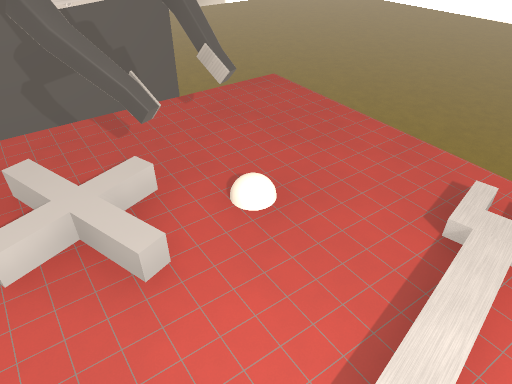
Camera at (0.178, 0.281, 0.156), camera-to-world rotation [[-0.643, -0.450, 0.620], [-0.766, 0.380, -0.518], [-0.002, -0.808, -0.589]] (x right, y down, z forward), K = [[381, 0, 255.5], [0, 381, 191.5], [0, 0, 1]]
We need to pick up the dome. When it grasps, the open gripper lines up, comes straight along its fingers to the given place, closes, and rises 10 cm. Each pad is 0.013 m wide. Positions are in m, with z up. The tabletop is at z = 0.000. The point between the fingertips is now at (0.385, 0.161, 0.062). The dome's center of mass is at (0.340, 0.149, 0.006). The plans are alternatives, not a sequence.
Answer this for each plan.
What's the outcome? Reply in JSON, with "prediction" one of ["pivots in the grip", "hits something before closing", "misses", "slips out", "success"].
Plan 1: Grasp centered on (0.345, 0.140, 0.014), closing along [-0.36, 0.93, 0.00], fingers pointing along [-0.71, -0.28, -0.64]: {"prediction": "slips out"}
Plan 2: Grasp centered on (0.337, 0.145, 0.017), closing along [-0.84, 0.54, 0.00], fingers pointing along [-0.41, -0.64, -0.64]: {"prediction": "slips out"}
